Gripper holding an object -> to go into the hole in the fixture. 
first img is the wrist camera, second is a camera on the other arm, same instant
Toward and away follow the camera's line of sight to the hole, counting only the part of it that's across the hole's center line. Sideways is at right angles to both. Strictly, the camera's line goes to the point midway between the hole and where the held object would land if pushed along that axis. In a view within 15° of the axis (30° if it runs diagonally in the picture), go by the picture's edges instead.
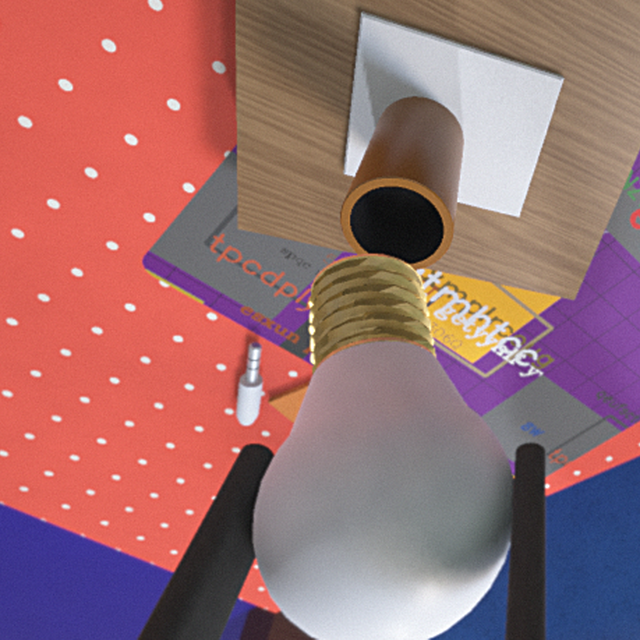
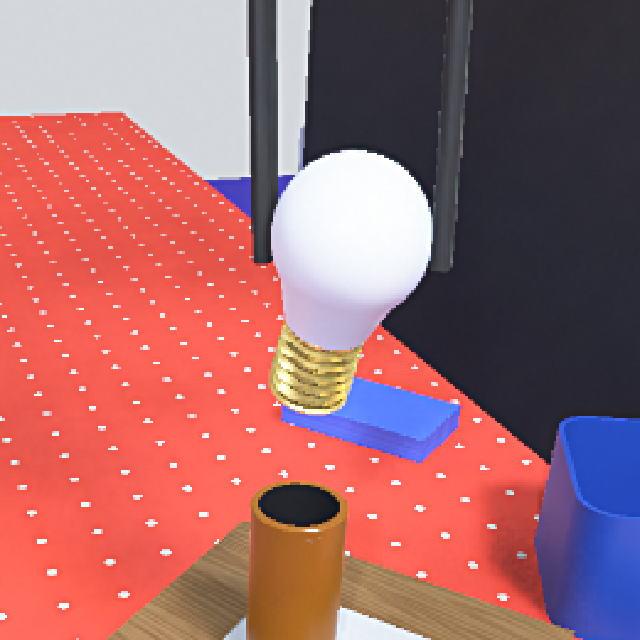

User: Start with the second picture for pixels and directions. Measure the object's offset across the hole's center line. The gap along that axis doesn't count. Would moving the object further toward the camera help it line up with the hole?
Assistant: Yes
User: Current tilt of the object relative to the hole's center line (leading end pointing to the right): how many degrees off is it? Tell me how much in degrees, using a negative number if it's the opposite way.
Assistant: -10
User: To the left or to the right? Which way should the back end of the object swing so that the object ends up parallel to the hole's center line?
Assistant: left
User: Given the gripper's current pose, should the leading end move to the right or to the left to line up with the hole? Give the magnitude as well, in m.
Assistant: left, 0.0002 m
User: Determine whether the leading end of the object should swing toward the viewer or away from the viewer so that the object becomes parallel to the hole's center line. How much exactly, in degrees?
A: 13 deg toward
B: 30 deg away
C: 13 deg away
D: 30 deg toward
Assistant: A
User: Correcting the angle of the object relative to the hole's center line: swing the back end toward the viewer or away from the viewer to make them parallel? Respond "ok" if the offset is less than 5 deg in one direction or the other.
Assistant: away
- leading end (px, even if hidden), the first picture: (367,289)
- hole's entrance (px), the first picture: (397,227)
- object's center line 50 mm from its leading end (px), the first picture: (390,485)
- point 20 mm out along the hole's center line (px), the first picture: (387,266)
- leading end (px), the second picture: (307,390)
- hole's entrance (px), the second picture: (299,504)
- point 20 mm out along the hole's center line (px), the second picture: (302,451)
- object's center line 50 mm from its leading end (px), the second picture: (347,251)
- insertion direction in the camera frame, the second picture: [-0.03, 0.83, 0.56]
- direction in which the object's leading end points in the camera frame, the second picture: [-0.20, 0.65, 0.73]
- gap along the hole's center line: 0.0385 m
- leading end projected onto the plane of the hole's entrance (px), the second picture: (300,495)
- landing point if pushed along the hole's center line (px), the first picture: (391,209)
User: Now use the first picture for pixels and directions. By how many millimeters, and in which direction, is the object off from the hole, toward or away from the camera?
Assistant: 5.4 mm toward the camera
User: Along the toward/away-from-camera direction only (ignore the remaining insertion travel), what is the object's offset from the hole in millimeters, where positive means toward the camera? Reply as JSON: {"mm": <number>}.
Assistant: {"mm": 5.4}
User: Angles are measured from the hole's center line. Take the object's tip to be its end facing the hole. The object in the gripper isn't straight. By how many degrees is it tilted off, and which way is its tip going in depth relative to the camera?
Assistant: 6°, tip toward the camera
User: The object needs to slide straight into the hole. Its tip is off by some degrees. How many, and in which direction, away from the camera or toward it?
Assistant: 6 degrees, toward the camera.
